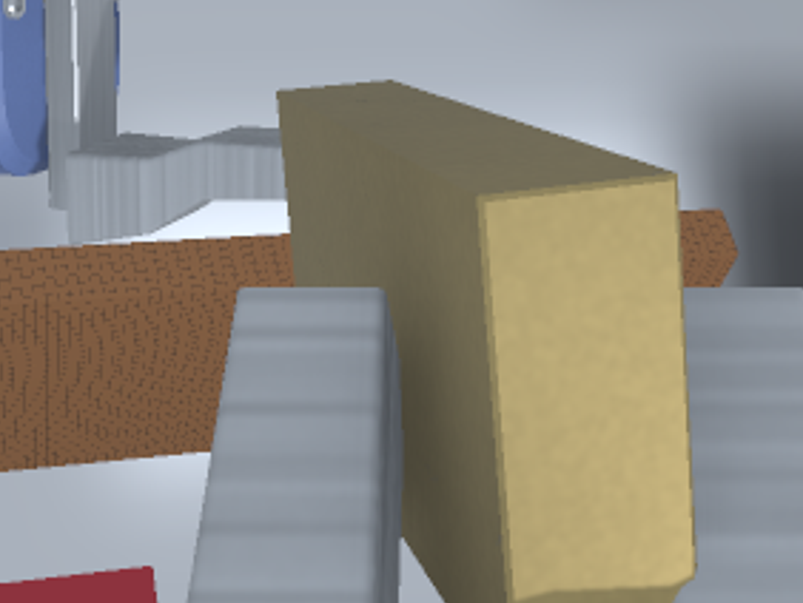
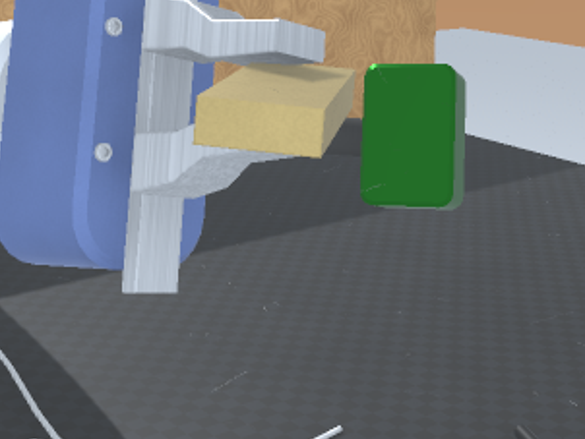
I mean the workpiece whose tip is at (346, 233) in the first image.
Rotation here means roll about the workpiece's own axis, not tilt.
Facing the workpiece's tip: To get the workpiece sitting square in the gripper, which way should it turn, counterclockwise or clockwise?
Counterclockwise
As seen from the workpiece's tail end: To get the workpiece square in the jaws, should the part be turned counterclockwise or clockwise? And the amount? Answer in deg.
Clockwise, 4 deg
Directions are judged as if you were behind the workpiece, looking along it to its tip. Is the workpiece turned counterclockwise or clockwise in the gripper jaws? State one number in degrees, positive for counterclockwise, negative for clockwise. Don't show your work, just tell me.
4
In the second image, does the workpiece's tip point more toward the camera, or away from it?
Toward
